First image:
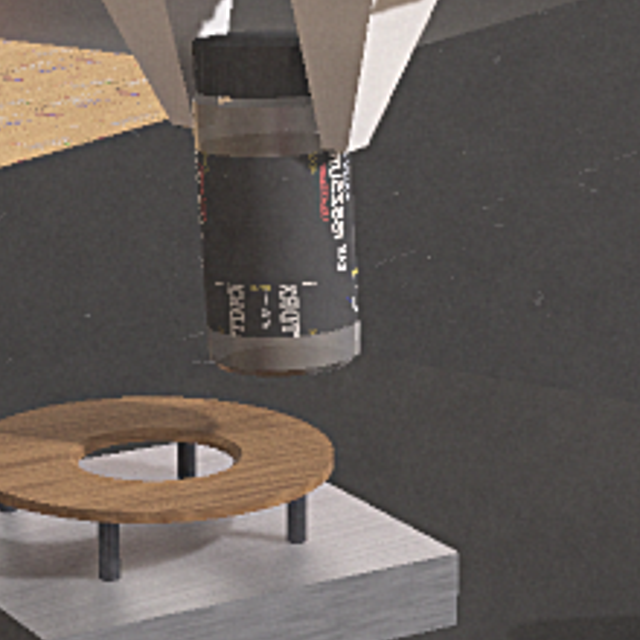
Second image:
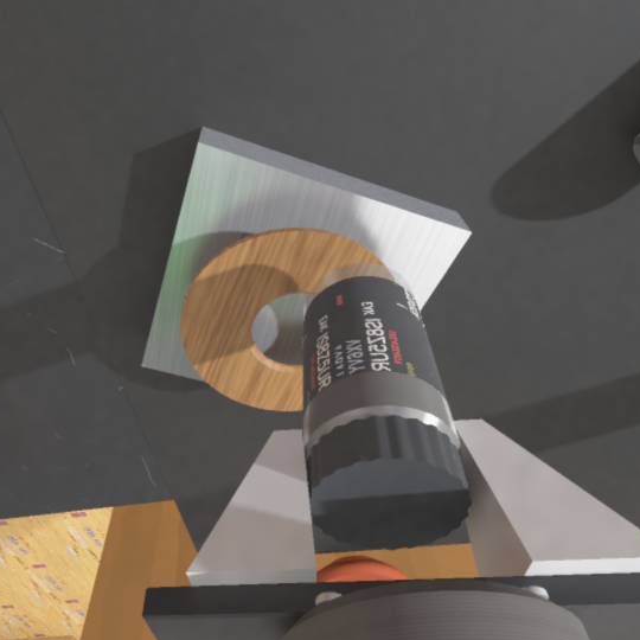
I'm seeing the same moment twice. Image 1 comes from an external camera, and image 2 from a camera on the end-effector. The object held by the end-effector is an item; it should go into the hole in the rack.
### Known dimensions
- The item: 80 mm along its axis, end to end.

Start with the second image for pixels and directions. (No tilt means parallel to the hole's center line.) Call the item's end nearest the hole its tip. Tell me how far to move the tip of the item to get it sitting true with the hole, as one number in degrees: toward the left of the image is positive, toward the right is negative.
4°

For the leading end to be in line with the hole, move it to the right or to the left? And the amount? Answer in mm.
Left, 23.7 mm

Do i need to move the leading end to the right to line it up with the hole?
No

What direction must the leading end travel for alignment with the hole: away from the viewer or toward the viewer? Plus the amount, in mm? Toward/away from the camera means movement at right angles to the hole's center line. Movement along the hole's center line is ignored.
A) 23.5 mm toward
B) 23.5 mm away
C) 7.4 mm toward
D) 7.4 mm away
B

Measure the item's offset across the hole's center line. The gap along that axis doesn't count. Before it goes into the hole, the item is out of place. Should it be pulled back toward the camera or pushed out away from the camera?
Pushed out

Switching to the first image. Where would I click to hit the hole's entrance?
(156, 453)

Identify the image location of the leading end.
(285, 360)

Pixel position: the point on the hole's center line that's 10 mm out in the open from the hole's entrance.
(155, 415)

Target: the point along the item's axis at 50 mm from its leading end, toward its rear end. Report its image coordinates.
(273, 161)

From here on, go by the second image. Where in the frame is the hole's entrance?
(298, 334)

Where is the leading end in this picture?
(358, 307)

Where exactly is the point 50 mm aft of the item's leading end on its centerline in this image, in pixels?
(373, 413)

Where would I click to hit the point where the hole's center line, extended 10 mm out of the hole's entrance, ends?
(299, 349)

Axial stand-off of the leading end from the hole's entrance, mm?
21.7 mm

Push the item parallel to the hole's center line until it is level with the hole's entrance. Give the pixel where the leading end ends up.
(349, 275)

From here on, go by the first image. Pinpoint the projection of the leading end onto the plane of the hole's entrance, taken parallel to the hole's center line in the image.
(285, 442)

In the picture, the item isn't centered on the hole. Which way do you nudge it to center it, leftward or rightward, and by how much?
Leftward, 32.2 mm

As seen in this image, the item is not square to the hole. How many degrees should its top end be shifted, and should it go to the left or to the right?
3 degrees, to the right

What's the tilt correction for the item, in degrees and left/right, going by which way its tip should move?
3° left
